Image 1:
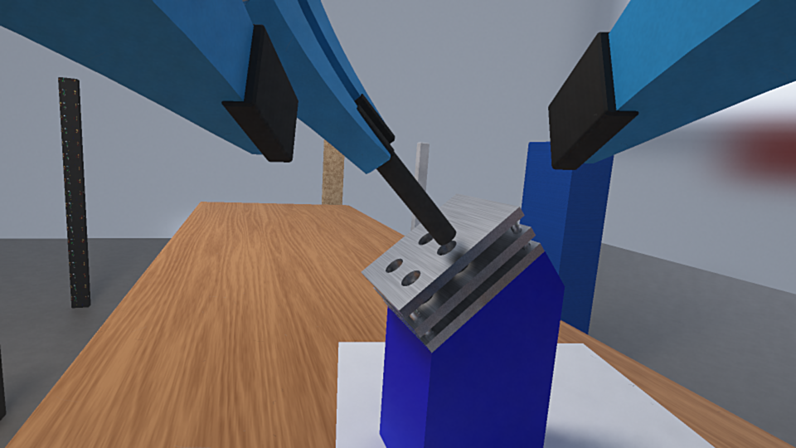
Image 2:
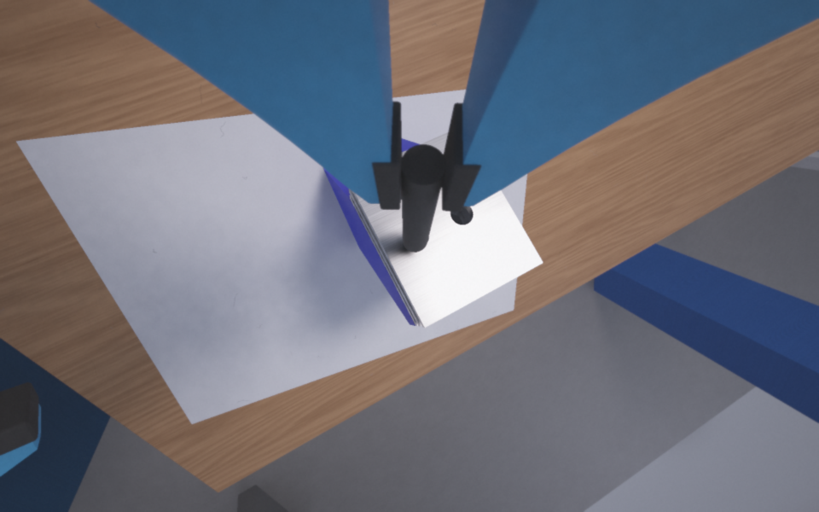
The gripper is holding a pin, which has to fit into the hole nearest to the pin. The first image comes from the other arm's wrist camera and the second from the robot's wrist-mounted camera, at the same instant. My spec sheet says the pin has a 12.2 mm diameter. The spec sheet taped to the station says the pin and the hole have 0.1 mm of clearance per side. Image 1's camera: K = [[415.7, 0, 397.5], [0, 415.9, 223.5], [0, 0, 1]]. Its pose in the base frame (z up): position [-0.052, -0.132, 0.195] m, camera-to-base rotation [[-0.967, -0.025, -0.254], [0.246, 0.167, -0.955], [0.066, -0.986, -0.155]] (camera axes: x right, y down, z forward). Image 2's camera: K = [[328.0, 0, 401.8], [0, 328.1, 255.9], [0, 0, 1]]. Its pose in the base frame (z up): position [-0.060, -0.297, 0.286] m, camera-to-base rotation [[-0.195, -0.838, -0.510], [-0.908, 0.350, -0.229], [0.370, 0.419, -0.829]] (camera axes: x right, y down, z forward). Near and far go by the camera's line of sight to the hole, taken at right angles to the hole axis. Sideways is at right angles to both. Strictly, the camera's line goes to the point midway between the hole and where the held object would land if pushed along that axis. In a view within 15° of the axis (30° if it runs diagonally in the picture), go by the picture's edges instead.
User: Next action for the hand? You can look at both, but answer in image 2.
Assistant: Tilt the pin's back end 7 degrees right, pivoting on its tip. Shift the pin 4.4 mm to the far side. Then guide it straight in.
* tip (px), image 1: (446, 237)
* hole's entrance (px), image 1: (446, 247)
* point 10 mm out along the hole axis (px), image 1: (437, 234)
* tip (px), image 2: (415, 240)
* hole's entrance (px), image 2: (417, 235)
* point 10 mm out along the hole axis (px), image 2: (420, 230)
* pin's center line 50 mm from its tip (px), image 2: (419, 197)
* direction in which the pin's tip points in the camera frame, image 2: [0.01, 0.24, 0.97]
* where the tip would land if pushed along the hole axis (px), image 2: (413, 243)
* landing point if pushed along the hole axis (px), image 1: (453, 246)
